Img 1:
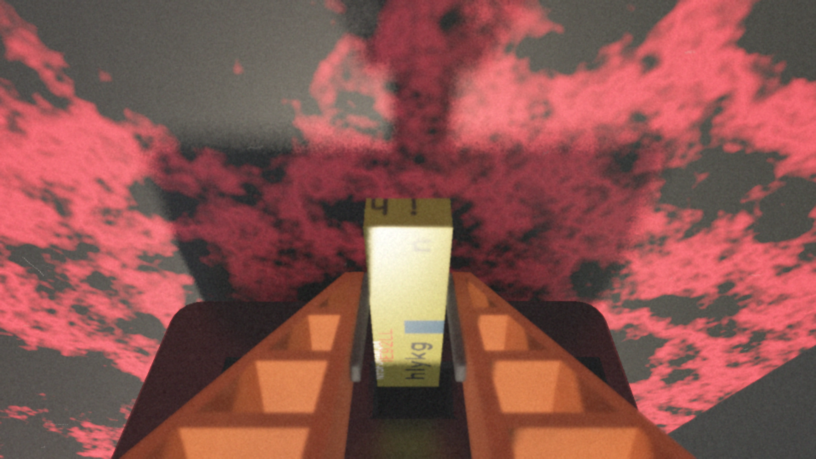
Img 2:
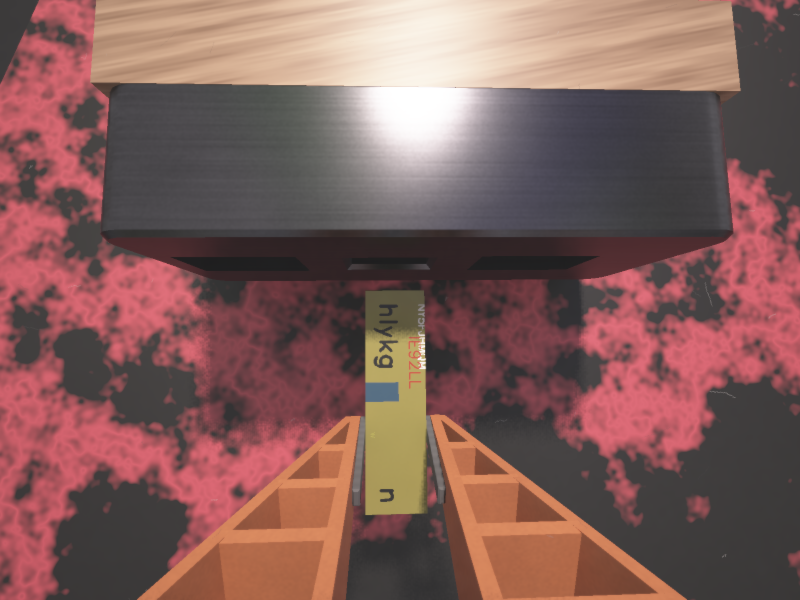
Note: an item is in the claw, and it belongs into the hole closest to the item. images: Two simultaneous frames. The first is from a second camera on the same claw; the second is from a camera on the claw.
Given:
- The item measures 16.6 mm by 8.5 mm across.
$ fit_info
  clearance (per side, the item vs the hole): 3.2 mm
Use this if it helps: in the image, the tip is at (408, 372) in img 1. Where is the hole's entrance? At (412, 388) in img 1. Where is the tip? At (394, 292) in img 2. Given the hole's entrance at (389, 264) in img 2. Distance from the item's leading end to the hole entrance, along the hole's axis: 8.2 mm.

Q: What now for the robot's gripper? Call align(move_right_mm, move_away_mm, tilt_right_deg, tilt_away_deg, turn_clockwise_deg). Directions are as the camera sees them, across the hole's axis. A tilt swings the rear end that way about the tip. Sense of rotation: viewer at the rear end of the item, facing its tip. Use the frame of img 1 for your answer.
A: align(1.4, -0.6, 0, 0, 0)
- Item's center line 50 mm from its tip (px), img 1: (408, 248)
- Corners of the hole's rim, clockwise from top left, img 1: (374, 365), (450, 365), (454, 413), (371, 413)
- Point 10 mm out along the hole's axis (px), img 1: (413, 371)
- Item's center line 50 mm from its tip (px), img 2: (395, 470)
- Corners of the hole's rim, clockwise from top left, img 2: (347, 258), (431, 258), (426, 268), (351, 268)
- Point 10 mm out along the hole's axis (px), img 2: (389, 298)
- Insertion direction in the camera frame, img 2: [-0.01, -0.99, 0.10]
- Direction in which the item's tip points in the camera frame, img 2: [-0.01, -0.99, 0.10]
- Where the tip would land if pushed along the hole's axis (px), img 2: (394, 264)
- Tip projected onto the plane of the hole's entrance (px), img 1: (408, 386)
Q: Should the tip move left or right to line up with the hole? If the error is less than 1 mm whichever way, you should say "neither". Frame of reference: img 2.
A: Left
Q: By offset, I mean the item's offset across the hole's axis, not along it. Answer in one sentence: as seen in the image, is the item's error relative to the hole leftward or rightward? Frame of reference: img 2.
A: Its error is rightward.
